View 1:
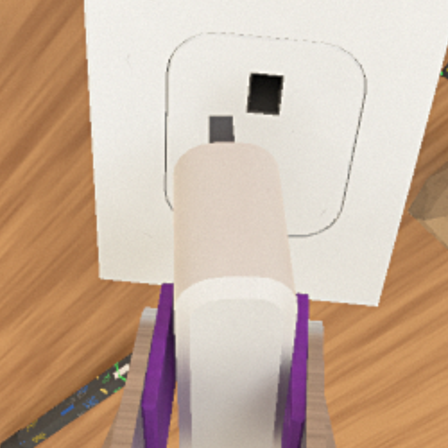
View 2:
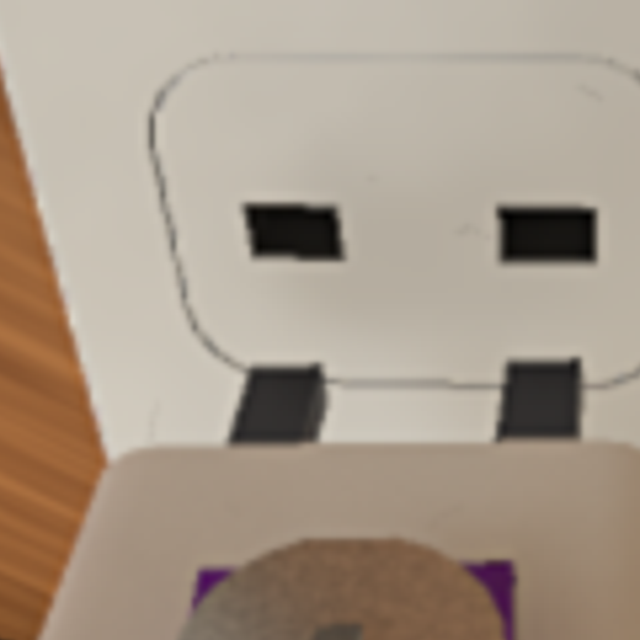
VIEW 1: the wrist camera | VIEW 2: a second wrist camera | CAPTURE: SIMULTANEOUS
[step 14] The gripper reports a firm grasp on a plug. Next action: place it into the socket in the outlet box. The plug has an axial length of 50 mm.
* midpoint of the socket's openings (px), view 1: (259, 144)
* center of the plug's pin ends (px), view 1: (219, 179)
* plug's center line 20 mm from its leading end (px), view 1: (224, 256)
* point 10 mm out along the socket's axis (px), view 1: (256, 177)
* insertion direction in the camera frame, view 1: [0.07, -0.73, 0.68]
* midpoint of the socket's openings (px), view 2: (419, 233)
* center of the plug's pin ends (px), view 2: (416, 377)
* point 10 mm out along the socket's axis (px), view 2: (405, 310)
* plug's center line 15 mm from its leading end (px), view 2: (394, 488)
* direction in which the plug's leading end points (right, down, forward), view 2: [0.13, -0.68, 0.72]
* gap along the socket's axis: 11.0 mm
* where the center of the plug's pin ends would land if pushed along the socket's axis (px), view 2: (431, 293)
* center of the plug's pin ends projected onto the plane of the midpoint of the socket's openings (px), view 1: (224, 143)
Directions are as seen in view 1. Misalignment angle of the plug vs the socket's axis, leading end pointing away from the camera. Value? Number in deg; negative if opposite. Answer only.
0
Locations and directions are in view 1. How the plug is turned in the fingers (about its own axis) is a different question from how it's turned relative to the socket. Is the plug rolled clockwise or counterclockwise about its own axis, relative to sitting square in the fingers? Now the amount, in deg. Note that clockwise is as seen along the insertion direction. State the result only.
1 deg counterclockwise
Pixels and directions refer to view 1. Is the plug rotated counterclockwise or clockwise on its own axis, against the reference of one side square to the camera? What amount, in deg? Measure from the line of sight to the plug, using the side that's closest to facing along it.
4 deg clockwise
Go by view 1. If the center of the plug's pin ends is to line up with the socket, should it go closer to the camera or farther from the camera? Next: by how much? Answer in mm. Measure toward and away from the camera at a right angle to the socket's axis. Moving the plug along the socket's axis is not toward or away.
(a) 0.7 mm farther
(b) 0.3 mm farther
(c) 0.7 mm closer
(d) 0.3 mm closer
c
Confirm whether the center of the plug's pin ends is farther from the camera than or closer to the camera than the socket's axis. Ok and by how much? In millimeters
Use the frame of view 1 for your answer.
0.7 mm farther
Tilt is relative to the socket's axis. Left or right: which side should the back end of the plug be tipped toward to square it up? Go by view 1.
Left
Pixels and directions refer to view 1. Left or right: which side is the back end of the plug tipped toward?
Right
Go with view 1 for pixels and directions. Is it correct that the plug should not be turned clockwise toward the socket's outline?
No
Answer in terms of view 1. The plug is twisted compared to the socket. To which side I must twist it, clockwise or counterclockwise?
Clockwise
